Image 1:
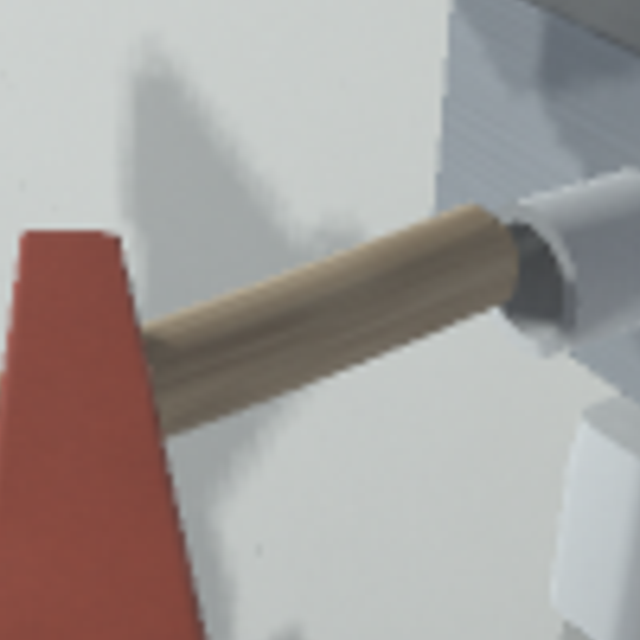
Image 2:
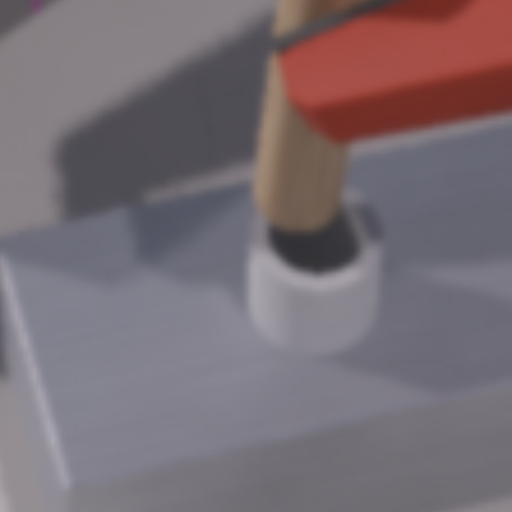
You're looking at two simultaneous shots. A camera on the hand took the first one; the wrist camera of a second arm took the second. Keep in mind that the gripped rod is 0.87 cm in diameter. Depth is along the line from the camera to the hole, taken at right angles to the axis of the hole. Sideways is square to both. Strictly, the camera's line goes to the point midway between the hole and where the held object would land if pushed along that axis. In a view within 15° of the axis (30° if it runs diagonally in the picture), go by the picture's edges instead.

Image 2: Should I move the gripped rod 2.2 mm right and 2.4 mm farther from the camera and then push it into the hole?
No. That move goes the wrong way. Swing the gripped rod's rear end 3° left and 6° farther from the camera, pivoting on its leading end. Shift the gripped rod 2.2 mm right and 2.4 mm closer to the camera. Then guide it straight in.
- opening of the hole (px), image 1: (526, 280)
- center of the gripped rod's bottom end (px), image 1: (495, 249)
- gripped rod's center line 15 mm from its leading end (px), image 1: (335, 313)
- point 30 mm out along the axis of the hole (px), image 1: (192, 371)
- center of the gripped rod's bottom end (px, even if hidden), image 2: (297, 198)
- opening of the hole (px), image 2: (317, 234)
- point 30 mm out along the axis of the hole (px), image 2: (328, 48)
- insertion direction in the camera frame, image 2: [-0.02, 0.55, 0.84]
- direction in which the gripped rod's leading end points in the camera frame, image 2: [-0.07, 0.45, 0.89]
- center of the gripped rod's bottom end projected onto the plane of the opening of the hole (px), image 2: (296, 213)
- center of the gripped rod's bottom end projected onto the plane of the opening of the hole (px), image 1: (520, 242)
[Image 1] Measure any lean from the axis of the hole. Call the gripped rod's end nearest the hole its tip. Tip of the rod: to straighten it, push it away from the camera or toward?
Away
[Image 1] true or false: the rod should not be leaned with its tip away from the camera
false
